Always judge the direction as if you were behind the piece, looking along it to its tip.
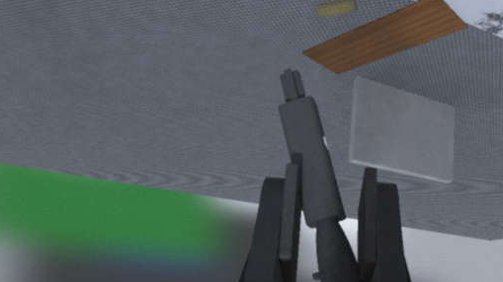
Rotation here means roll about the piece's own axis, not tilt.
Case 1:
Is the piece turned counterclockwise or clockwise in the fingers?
Counterclockwise
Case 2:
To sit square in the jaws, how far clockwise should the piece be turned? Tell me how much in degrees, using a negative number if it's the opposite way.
11.1
